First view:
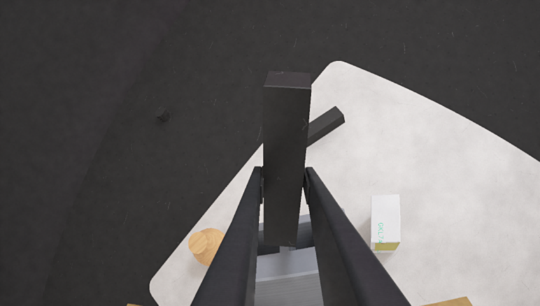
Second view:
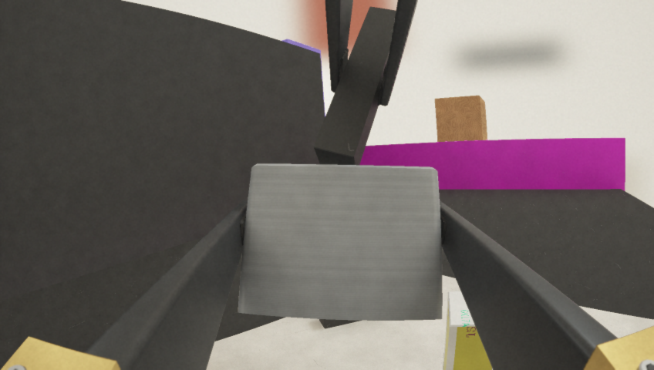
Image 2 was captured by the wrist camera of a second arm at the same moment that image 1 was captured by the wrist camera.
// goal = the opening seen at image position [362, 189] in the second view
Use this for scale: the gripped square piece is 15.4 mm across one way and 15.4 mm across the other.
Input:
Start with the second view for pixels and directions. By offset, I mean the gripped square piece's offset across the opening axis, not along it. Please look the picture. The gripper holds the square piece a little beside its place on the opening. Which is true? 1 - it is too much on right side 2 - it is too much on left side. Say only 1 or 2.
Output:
2
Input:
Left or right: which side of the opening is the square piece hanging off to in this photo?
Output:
left
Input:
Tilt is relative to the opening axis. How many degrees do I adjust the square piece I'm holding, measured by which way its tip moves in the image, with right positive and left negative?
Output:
16°
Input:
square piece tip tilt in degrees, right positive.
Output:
-16
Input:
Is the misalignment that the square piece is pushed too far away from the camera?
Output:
No
